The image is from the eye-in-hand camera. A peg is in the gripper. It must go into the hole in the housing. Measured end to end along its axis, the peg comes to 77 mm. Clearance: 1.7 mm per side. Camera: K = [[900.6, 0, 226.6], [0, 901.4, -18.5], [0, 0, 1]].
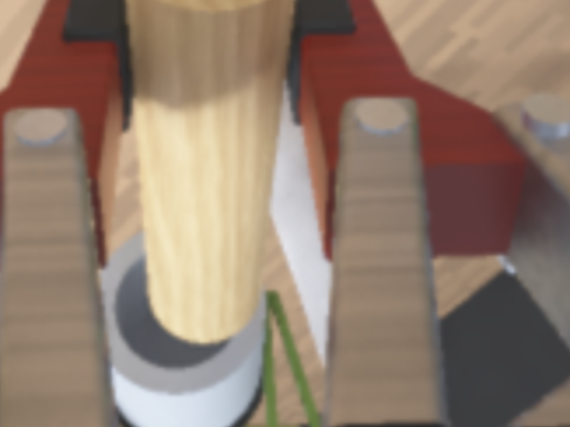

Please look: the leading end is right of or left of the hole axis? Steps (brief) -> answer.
Leading end at [205, 286], hole at [178, 303]
Gap along the axis ≈ 7.3 mm
Pushed straight in, it lands at [205, 304]
Its miss has a component of 27.5 px right
Scale that way ≈ 5.84 px/mm
Offset = 27.5 / 5.84 = 4.7 mm
=> Right

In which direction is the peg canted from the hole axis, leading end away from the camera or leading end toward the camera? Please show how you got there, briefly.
If it were straight, the peg would be seen about 23° from end-on
It's seen about 26° from end-on
Its tail end leans 26 - 23 = 3° away from the camera, so its leading end points toward the camera
=> Toward

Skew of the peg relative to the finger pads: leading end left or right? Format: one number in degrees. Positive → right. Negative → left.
-2

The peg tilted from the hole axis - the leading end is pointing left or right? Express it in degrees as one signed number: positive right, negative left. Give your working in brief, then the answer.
Leading end at [205, 286]
50 mm back along its center line: [208, 103]
If it were straight, that would be at [196, 121]
The difference has a component of 13.9 px right
At about 8.0 px/mm, that's 13.9 / 8.0 = 1.7 mm
Its tail end leans asin(1.7 / 50) = 2° that way, so its leading end points left
=> -2

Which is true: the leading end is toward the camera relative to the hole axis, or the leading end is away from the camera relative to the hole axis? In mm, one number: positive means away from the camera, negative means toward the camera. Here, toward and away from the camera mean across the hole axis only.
-0.7

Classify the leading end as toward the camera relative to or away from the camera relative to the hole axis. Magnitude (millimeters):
Toward, 0.7 mm
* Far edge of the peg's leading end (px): [200, 236]
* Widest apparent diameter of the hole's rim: 129 px
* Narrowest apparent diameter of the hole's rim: 124 px
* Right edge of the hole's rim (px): [241, 296]
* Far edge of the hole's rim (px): [174, 243]
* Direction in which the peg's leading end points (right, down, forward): [-0.03, 0.70, 0.71]
